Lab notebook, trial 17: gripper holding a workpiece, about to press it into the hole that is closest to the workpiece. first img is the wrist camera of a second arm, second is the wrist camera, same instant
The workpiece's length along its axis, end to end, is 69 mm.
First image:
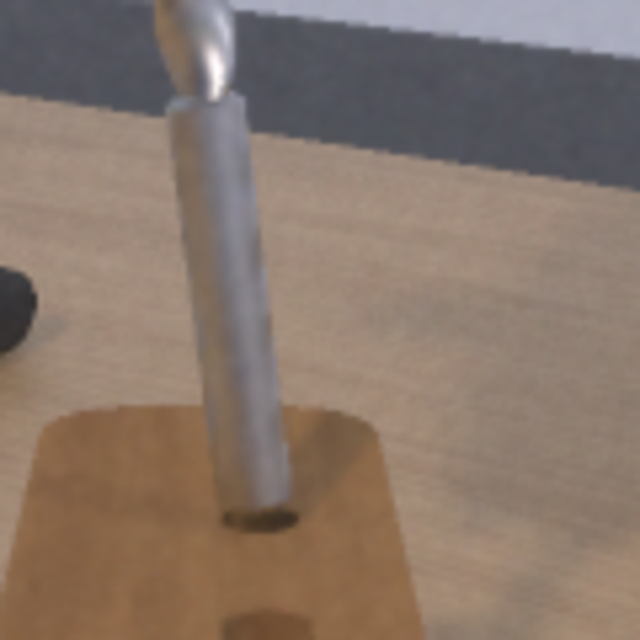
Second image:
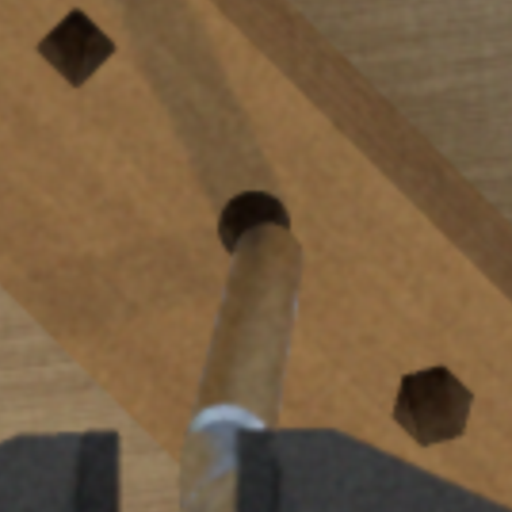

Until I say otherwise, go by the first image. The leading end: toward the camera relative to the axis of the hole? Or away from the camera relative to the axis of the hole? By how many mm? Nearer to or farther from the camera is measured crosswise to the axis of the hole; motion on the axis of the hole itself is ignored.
toward, 2.0 mm
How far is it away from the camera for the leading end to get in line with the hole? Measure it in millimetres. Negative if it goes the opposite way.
2.0
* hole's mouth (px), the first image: [260, 519]
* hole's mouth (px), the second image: [254, 226]
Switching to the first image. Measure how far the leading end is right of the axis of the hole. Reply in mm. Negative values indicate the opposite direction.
-0.3
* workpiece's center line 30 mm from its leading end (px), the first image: [205, 112]
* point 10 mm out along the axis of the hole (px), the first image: [261, 395]
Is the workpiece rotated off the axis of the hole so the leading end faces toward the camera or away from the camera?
toward
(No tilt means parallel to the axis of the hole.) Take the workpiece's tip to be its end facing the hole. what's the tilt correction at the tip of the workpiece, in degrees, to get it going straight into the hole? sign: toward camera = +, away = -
-4.2°
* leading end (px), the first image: [255, 505]
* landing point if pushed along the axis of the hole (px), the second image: [268, 247]
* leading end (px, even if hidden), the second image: [269, 255]
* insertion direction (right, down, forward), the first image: [-0.03, 0.96, 0.26]
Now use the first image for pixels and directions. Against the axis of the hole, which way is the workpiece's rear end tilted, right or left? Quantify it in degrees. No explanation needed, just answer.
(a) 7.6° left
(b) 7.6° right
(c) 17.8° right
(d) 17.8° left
a
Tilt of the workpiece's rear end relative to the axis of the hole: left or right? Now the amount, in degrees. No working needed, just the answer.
left, 7.6°
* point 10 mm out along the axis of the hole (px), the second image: [260, 273]
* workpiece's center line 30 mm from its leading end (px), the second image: [228, 445]
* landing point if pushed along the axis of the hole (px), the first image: [255, 528]
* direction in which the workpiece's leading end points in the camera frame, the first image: [0.10, 0.97, 0.20]
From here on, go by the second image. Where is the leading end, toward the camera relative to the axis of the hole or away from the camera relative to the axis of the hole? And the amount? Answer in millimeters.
away, 1.8 mm
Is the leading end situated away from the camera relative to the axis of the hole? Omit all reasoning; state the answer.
yes
